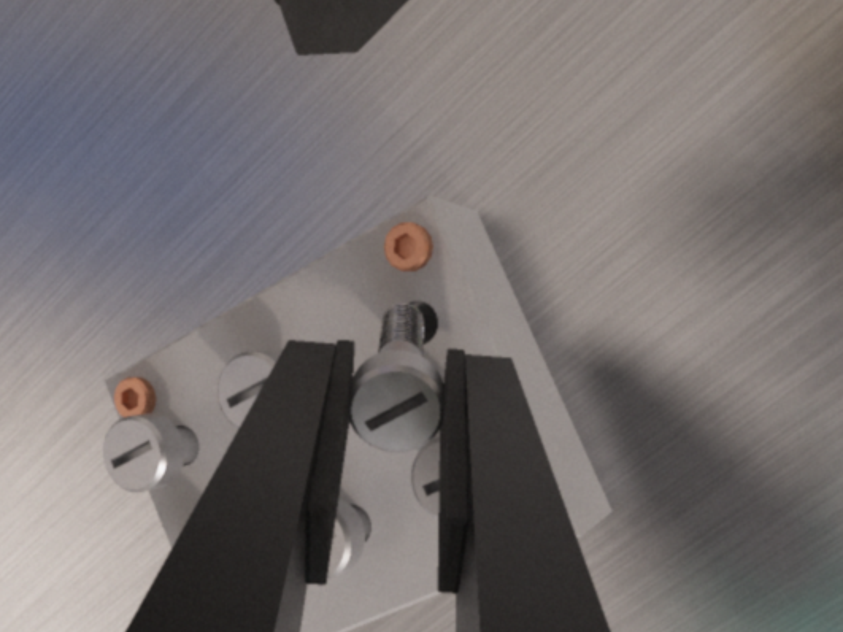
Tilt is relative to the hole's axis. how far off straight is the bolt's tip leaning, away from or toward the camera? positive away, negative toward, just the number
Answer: +23°
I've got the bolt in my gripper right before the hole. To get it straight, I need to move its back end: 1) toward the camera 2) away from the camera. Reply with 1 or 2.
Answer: 2
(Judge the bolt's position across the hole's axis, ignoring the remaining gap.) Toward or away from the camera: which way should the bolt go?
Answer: Toward the camera
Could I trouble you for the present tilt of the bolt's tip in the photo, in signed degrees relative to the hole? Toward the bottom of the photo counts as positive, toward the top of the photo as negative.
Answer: -21°
